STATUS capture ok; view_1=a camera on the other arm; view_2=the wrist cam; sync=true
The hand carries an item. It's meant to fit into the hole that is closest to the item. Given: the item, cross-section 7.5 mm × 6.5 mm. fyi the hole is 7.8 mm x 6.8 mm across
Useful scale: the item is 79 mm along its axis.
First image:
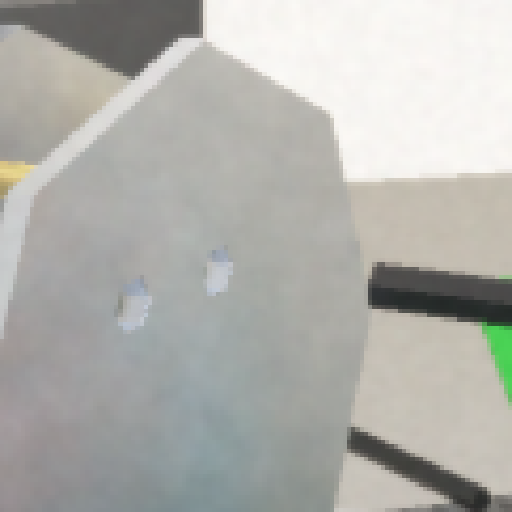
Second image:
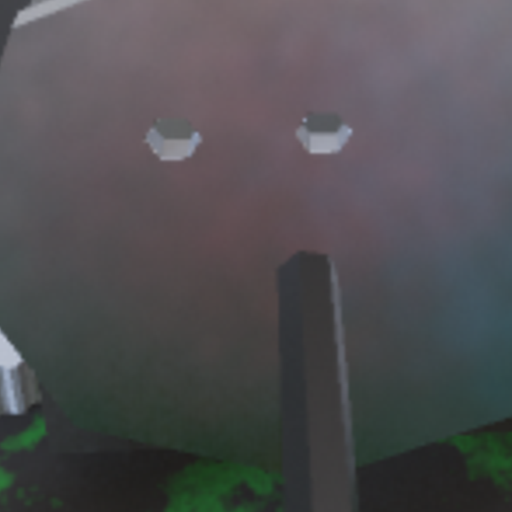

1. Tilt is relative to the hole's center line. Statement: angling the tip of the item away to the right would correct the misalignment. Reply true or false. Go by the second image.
true

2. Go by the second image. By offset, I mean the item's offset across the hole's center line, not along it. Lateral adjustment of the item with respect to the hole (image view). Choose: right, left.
Right

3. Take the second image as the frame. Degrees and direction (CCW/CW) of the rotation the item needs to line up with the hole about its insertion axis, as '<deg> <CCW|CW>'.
15.3 CCW

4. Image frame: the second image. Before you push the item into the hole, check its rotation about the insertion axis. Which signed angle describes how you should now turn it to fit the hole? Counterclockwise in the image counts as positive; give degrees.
+15.3°

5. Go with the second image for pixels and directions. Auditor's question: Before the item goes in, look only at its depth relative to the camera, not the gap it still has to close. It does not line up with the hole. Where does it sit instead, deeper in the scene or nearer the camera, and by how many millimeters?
Nearer the camera, 2.2 mm
